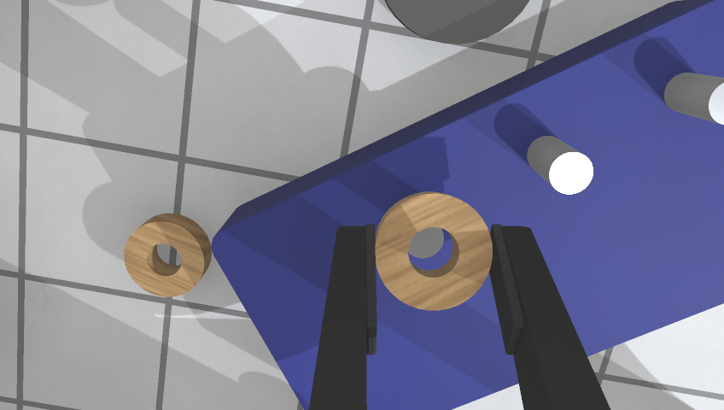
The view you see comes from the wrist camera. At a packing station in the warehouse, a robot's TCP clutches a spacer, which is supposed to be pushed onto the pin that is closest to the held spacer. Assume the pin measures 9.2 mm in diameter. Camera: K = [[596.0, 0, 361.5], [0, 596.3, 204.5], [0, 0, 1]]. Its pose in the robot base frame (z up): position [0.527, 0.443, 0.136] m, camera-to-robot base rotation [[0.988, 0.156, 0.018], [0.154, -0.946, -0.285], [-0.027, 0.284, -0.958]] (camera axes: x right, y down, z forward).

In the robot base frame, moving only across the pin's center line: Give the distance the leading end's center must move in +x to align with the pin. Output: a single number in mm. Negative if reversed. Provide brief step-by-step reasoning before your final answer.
Move right ≈ -0.9 mm, along [0.93, 0.38, 0.00]
Move away from the camera ≈ 0.0 mm, along [0.38, -0.93, 0.00]
x: -0.9 × 0.93 + 0.0 × 0.38 = -0.8 mm
=> -0.8

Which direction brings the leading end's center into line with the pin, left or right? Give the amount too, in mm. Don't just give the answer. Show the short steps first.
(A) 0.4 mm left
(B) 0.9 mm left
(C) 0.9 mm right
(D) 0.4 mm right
Leading end at [429, 246], pin at [422, 238]
Gap along the axis ≈ 5.6 mm
Pushed straight on, it lands at [426, 237]
Its miss has a component of 4.2 px right
Scale that way ≈ 4.57 px/mm
Offset = 4.2 / 4.57 = 0.9 mm
=> B

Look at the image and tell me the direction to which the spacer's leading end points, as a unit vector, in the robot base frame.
[0.01, -0.22, -0.98]

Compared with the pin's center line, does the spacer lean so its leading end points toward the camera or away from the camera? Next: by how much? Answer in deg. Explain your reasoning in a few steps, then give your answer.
If it were straight, the spacer would be seen about 21° from end-on
It's seen about 10° from end-on
Its rear end leans 21 - 10 = 11° toward the camera, so its leading end points away from the camera
=> away, 11°

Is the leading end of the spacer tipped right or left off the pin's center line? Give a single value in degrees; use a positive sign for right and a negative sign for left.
-4

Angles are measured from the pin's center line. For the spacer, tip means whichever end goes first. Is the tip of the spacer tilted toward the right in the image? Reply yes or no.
no

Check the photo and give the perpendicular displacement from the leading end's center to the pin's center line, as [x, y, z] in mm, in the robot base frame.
[-0.9, -0.4, 0.0]

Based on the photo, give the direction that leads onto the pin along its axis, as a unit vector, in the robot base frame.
[0.00, 0.00, -1.00]

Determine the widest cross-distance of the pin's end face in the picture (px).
42 px

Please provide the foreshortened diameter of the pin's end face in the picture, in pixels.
39 px

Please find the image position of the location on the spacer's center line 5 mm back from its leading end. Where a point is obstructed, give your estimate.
[431, 250]

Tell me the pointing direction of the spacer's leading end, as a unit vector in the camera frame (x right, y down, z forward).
[0.00, -0.07, 1.00]

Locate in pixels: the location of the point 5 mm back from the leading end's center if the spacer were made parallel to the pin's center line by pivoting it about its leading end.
[431, 255]

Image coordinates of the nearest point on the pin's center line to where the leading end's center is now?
[424, 247]

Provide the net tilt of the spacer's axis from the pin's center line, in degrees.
13°
